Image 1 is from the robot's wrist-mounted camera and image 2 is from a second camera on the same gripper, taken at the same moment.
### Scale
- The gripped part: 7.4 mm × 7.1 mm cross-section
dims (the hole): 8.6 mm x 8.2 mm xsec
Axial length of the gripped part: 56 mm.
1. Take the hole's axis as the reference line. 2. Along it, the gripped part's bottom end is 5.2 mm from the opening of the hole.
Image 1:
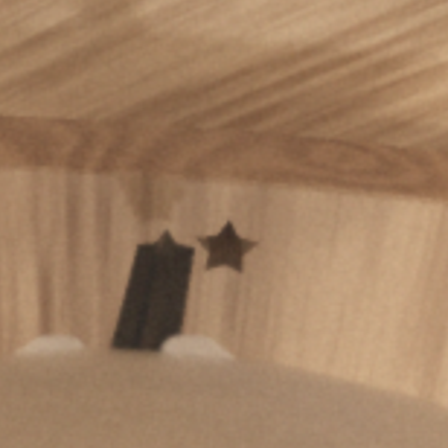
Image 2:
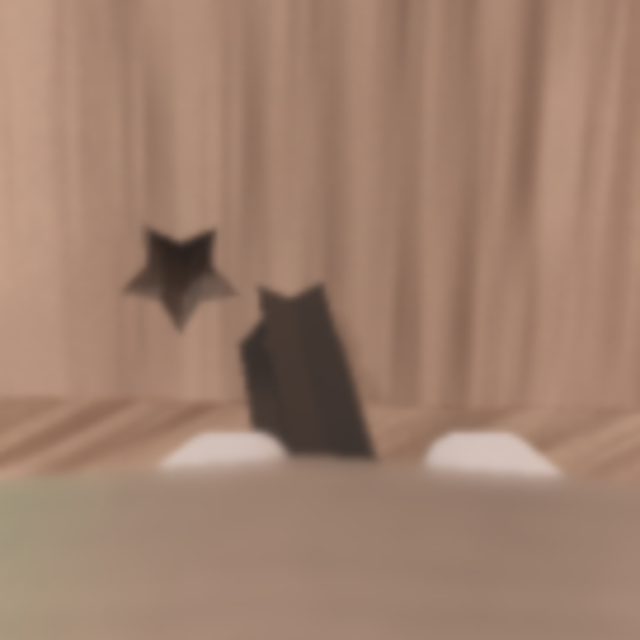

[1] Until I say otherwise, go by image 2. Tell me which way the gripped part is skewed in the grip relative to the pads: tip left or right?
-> left
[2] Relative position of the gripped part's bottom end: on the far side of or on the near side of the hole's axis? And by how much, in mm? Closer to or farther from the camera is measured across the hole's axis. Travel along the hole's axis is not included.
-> 1.5 mm to the far side
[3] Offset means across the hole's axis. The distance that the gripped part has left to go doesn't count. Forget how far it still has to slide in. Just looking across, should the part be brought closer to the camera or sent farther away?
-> closer
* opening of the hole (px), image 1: (226, 249)
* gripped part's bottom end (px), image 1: (166, 253)
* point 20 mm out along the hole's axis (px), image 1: (228, 332)
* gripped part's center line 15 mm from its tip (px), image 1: (153, 315)
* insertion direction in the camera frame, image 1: [0.06, -0.62, 0.78]
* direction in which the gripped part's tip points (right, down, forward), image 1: [0.13, -0.62, 0.78]
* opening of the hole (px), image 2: (180, 275)
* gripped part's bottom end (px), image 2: (290, 324)
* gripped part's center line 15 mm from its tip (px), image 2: (309, 409)
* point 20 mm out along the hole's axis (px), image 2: (168, 381)
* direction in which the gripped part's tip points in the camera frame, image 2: [-0.13, -0.48, 0.87]
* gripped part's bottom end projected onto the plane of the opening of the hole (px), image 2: (289, 299)
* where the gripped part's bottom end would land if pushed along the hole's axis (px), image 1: (168, 234)
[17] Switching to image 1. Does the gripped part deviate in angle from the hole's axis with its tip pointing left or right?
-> right
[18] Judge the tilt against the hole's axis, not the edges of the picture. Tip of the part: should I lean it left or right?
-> Left.
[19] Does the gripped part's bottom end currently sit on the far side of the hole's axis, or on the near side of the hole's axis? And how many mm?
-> 2.0 mm to the near side
